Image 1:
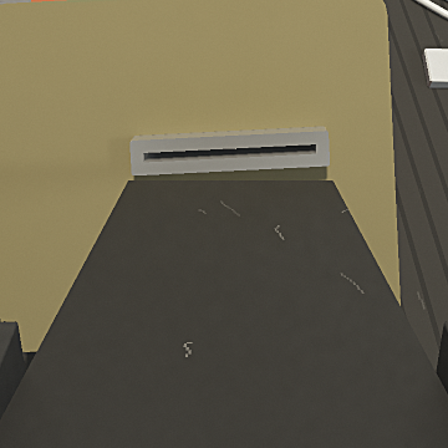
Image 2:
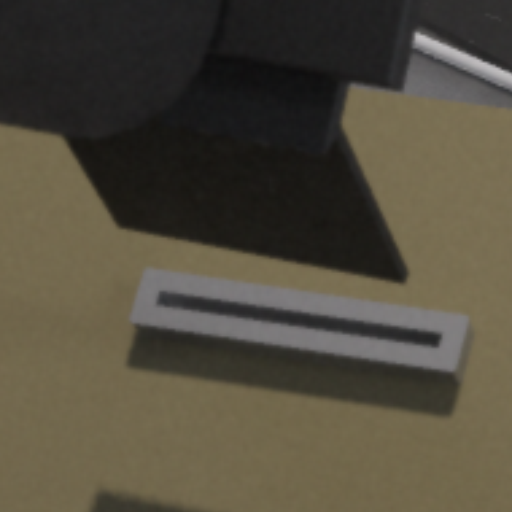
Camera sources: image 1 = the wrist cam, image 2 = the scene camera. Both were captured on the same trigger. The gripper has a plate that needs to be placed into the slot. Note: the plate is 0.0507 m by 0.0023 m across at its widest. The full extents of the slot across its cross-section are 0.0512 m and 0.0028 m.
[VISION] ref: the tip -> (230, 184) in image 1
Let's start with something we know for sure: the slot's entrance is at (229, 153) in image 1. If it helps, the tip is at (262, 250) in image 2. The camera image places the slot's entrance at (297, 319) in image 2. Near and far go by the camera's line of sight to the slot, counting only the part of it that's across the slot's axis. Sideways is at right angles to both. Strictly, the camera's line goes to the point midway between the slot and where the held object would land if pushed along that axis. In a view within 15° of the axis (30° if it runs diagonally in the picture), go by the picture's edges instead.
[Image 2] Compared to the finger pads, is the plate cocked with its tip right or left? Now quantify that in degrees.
0 degrees

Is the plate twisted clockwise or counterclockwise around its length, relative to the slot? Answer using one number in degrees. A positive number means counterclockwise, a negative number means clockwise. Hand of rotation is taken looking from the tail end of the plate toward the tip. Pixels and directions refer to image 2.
-3

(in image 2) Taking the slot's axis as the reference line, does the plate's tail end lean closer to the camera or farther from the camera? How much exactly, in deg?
0 degrees
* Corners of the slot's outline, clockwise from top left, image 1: (143, 152), (316, 144), (316, 153), (143, 162)
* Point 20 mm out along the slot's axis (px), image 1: (229, 174)
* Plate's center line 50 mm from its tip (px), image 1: (230, 289)
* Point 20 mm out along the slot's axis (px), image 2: (271, 270)
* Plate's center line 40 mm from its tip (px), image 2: (204, 141)
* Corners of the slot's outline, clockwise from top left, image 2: (159, 290), (442, 333), (438, 348), (155, 305)
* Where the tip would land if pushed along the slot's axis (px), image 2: (299, 319)
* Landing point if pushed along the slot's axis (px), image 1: (230, 153)
